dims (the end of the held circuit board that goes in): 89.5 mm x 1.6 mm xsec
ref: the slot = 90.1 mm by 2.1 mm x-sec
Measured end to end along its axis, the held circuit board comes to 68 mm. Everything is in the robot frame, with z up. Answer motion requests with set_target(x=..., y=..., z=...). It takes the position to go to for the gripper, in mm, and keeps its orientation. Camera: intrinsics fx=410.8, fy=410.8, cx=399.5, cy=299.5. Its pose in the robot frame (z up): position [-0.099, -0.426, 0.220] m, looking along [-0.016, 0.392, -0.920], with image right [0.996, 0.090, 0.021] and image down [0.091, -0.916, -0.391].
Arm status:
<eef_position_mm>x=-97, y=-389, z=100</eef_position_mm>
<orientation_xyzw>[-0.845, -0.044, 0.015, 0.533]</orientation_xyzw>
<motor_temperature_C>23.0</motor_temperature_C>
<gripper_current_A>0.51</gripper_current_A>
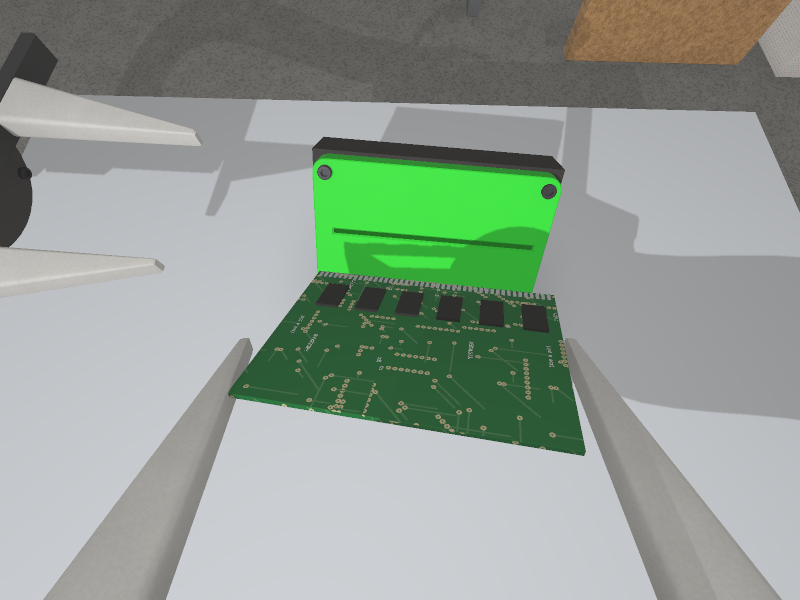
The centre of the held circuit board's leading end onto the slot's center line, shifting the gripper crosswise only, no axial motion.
set_target(x=-97, y=-388, z=101)
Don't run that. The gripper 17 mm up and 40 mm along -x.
set_target(x=-137, y=-389, z=117)
